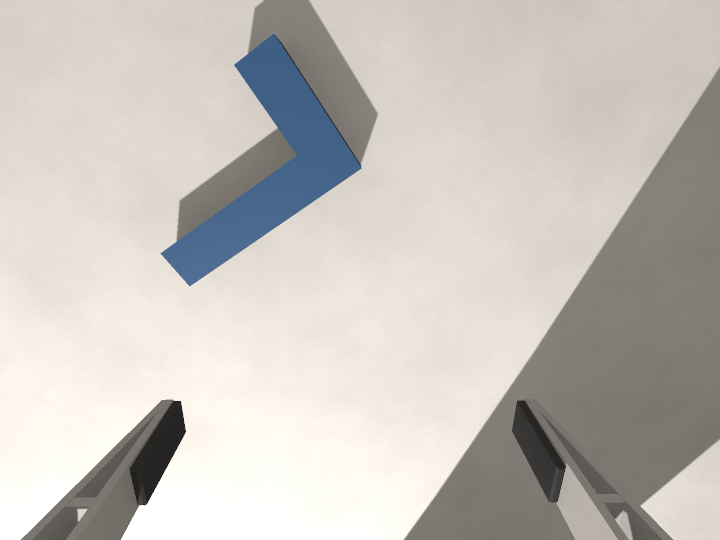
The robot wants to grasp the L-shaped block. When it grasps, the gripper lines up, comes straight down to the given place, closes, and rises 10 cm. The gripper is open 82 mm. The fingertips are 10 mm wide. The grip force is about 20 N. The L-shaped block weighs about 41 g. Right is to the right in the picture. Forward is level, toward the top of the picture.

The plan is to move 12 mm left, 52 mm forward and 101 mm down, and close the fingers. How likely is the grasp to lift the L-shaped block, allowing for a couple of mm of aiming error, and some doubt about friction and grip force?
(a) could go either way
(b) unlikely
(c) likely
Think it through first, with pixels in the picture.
Open fingertips: [228, 163] and [415, 165]
Their height above the table: 8 mm
Way in: clear.
The fingers overlap it by 10 mm from their tips.
Width at the pads: 36 mm
Once gripped, the pads press on it about 20° from head-on.
Weight: about 41 g
Center of mass: [269, 177], 23 mm horizontally from the middle of where it's gripped
The pads can hold that.
Answer: c

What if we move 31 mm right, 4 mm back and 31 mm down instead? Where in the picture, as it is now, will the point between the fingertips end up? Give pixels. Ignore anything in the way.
[446, 360]

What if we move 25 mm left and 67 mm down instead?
[290, 304]

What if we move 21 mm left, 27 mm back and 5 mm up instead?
[271, 515]

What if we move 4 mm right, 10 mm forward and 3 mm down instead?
[366, 374]

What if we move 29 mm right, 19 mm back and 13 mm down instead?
[449, 438]

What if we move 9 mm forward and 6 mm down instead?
[350, 369]

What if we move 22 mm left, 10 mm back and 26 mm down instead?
[282, 386]
